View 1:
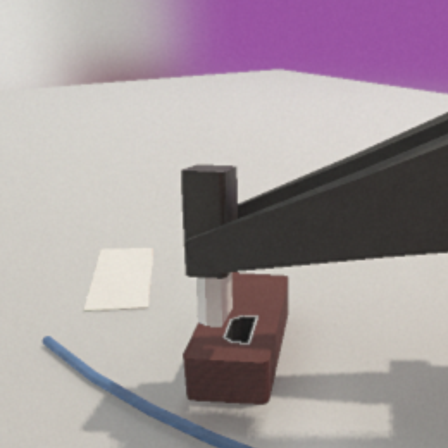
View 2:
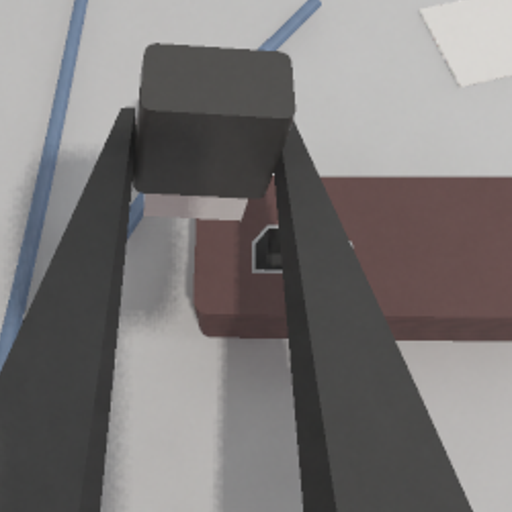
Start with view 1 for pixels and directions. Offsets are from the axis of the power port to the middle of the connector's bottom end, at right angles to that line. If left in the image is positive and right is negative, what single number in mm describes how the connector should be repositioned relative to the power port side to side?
-9.2 mm

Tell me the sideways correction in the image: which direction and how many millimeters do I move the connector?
Right, 9.2 mm

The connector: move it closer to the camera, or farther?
Farther

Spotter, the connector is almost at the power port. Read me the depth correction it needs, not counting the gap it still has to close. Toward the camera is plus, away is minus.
-23.2 mm

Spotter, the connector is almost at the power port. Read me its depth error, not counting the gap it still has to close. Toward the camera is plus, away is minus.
+23.2 mm

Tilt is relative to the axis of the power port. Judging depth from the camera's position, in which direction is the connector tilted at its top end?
Away from the camera's position
